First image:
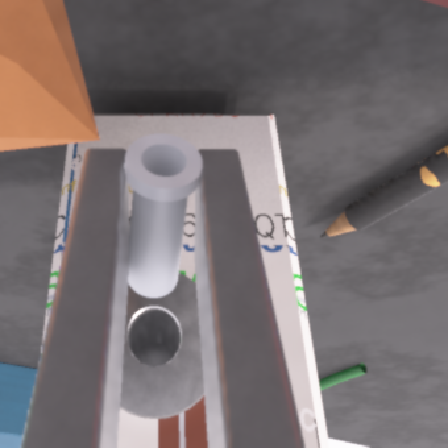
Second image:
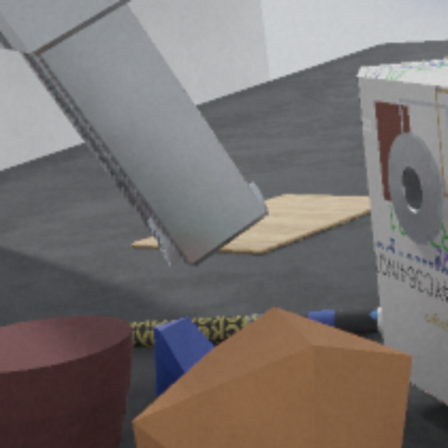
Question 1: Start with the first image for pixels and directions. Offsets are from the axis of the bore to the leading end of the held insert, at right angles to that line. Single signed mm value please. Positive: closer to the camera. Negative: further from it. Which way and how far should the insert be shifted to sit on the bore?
-2.8
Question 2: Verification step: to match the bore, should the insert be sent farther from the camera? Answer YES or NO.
YES
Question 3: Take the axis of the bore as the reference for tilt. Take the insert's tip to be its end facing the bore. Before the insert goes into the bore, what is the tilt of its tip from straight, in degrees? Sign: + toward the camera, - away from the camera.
+15°
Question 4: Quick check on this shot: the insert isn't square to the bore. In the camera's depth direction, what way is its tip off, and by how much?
Toward the camera, 15°
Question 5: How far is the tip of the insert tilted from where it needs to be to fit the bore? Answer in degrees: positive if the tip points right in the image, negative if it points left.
-5°
